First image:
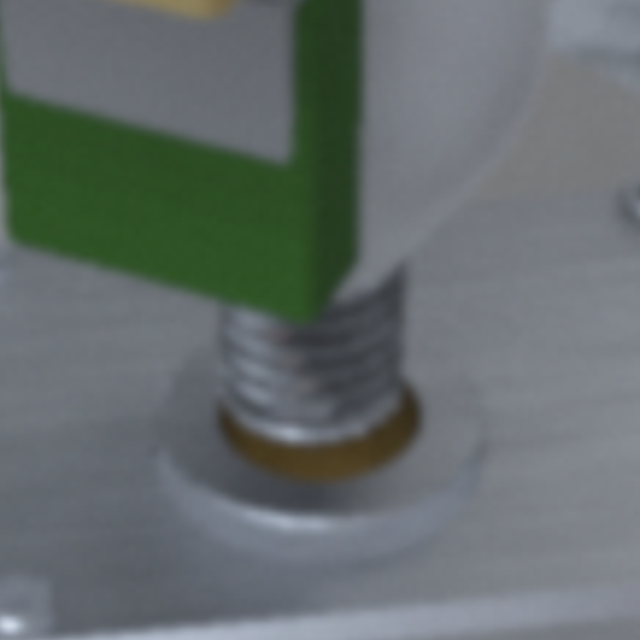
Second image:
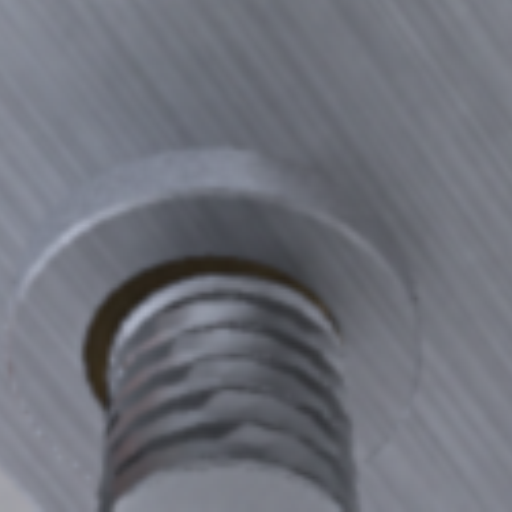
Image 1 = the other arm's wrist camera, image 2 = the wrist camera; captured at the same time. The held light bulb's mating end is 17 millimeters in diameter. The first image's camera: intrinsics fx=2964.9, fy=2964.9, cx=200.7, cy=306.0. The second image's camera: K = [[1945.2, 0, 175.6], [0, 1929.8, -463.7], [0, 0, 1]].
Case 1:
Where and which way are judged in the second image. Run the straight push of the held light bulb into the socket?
Not yet. Shift the held light bulb 1.1 mm to the left and 1.3 mm further from the camera. Then push it straight in.
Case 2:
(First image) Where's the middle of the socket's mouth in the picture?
(319, 413)
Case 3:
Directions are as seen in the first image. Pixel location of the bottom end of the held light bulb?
(310, 387)
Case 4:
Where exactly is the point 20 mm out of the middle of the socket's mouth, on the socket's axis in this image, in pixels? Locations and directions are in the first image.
(320, 233)
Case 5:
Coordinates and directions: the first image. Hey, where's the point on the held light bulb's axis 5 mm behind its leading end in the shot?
(311, 343)
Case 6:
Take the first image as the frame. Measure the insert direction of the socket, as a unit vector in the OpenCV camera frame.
[0.02, 0.79, 0.61]
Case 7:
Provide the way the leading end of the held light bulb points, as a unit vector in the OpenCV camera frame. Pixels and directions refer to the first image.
[0.02, 0.79, 0.61]
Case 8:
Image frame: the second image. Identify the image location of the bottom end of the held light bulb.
(228, 364)
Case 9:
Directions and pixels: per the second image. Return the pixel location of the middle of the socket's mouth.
(213, 359)
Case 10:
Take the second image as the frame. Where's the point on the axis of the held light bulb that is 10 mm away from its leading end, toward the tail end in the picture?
(228, 480)
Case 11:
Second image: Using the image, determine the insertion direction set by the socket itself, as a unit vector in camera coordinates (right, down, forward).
[0.03, -0.35, 0.93]
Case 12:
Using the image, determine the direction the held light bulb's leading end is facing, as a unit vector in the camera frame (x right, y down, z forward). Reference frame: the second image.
[0.03, -0.35, 0.93]
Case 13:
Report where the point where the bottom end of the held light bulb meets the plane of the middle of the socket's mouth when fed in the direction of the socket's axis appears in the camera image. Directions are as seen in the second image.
(228, 344)
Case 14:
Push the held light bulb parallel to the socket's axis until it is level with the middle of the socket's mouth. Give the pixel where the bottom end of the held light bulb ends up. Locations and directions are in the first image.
(310, 402)
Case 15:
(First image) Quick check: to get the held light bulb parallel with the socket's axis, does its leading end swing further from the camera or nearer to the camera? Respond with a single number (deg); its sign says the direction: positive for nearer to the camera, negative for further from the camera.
0.0
